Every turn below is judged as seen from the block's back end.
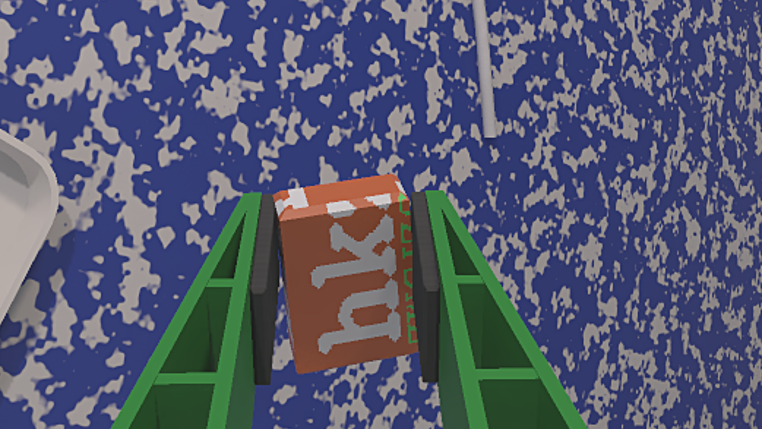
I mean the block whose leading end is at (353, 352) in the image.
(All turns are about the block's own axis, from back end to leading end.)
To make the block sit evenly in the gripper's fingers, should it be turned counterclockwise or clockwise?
clockwise
